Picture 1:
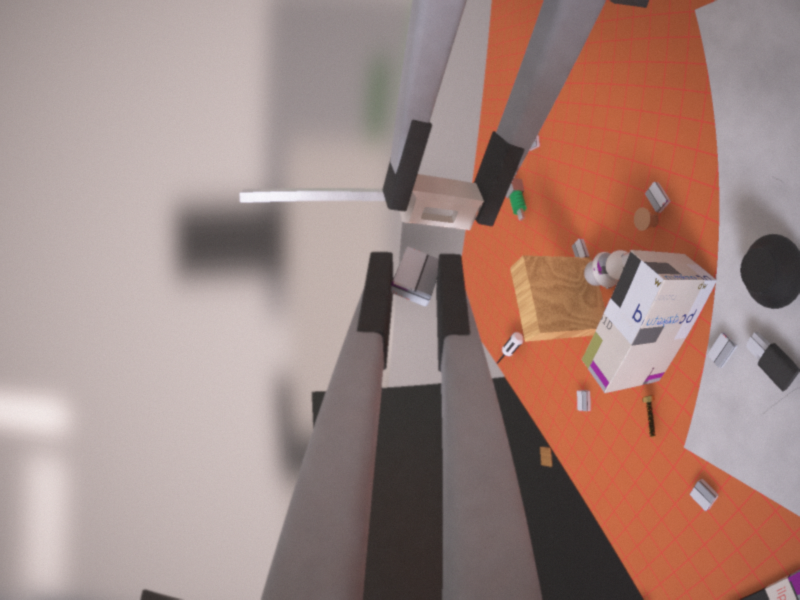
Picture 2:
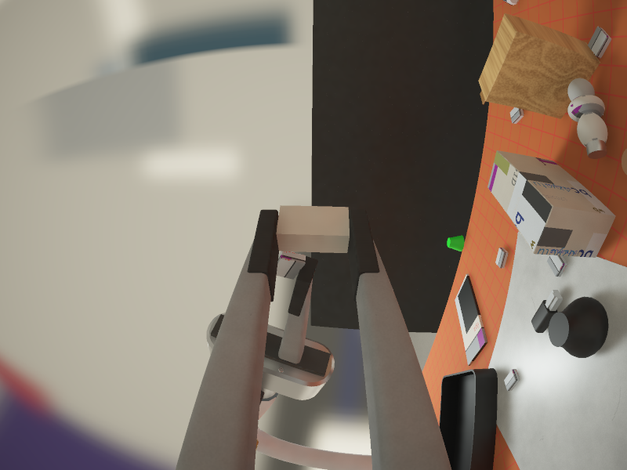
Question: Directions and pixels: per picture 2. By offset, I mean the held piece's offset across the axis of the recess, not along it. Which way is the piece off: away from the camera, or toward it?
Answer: away
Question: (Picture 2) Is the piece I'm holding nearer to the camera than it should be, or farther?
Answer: It's farther than it should be.
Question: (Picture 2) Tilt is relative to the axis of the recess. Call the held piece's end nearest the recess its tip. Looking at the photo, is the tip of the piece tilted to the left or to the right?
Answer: To the right.
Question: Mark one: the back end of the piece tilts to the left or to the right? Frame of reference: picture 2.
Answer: left
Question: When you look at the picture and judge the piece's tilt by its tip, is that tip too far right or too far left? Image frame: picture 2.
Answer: The tip is too far right.
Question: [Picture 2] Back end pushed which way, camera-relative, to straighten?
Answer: Toward the camera.
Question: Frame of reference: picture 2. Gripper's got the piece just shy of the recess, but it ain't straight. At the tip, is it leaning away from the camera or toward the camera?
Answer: Toward
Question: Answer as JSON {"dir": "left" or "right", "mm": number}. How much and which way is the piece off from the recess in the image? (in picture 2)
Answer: {"dir": "left", "mm": 9.6}
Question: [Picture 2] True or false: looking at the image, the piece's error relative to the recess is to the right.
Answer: False
